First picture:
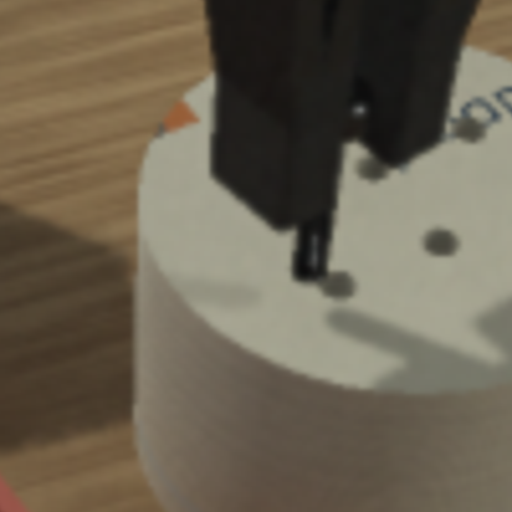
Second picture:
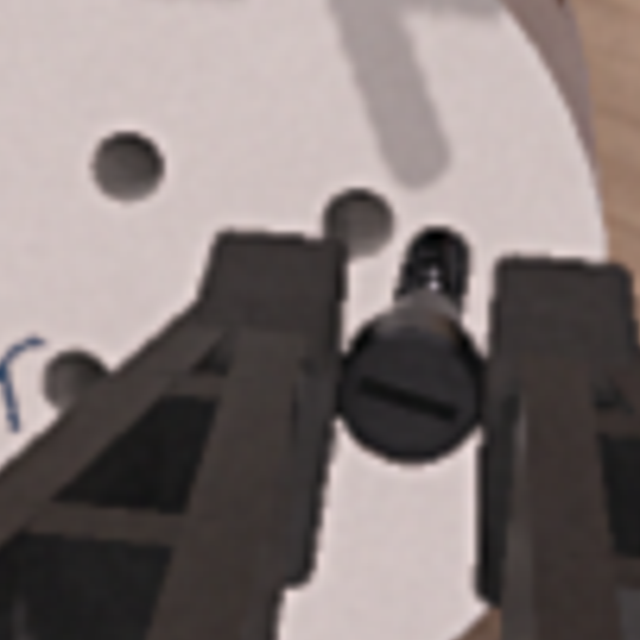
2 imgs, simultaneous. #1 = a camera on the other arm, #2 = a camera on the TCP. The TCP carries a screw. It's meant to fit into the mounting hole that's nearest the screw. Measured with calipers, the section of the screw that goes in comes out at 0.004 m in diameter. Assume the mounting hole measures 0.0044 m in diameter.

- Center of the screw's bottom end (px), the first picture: (308, 273)
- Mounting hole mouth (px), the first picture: (338, 284)
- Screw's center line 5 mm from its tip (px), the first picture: (313, 235)
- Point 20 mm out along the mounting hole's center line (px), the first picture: (362, 135)
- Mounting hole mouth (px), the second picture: (358, 223)
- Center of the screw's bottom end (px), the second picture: (438, 255)
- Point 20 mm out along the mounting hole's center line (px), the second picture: (341, 331)
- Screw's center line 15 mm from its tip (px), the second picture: (418, 349)
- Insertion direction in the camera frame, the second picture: [0.09, -0.22, 0.97]
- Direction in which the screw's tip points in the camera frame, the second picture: [0.14, -0.26, 0.96]
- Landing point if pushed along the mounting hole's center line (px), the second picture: (440, 234)
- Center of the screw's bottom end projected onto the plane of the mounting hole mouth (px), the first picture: (304, 303)

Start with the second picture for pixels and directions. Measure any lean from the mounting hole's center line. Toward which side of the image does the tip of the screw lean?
Right

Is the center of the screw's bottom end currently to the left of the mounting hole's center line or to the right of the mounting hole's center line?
Right

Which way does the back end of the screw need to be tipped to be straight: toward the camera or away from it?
The back end needs to be tipped toward the camera.
